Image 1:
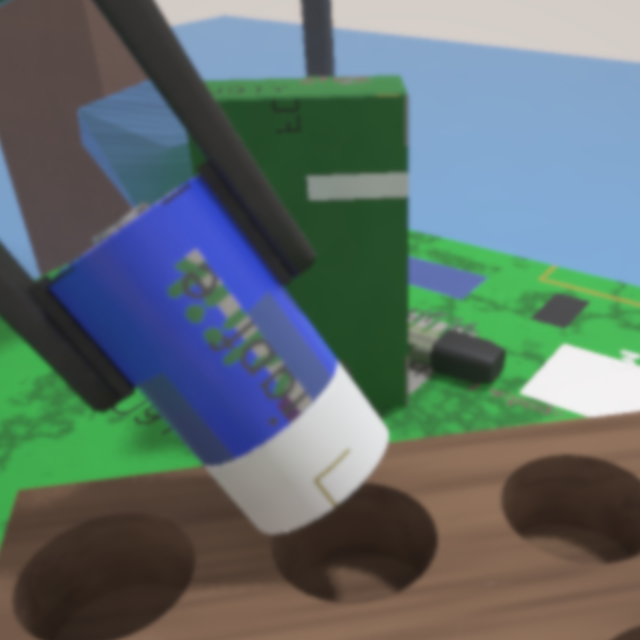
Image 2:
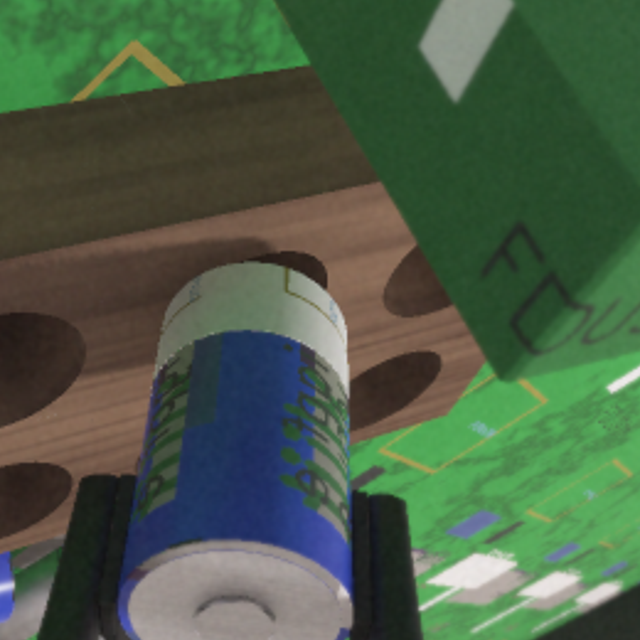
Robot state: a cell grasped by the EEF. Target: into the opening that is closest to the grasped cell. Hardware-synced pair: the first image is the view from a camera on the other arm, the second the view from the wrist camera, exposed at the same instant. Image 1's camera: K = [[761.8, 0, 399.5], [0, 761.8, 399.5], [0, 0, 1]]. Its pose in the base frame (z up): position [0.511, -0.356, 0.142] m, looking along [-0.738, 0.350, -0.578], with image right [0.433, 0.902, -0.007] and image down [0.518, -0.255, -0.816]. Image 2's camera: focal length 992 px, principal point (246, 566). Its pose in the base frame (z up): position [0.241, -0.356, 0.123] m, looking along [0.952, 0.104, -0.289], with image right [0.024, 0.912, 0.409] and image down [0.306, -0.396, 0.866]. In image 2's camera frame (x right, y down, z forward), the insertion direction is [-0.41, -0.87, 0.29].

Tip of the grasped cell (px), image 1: (322, 476)
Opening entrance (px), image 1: (354, 537)
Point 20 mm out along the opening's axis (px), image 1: (350, 463)
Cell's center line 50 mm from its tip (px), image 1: (164, 277)
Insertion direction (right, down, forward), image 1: [0.01, 0.82, 0.58]
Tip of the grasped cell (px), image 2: (254, 341)
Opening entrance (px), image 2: (246, 315)
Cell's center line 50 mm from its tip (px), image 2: (238, 558)
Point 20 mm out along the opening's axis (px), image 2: (290, 401)
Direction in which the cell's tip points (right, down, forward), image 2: [0.05, -0.78, 0.63]
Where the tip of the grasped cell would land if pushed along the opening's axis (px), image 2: (229, 293)
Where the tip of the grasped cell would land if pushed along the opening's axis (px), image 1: (325, 514)
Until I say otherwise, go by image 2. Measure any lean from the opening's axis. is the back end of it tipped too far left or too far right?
left
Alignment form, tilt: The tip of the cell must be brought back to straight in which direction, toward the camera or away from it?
The tip must be brought back 28° toward the camera.
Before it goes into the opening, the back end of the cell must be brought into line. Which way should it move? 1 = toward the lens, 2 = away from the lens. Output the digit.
2
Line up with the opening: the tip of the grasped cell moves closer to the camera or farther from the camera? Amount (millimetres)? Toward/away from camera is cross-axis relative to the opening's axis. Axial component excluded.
Farther, 9.6 mm
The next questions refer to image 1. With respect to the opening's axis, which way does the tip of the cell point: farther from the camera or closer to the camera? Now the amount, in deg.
Closer, 14 degrees
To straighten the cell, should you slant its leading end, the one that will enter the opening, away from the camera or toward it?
away
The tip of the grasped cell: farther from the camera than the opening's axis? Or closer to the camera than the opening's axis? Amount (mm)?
Farther, 7.7 mm
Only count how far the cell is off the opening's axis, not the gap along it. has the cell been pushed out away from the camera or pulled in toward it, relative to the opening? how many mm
pushed out away from the camera, 7.7 mm
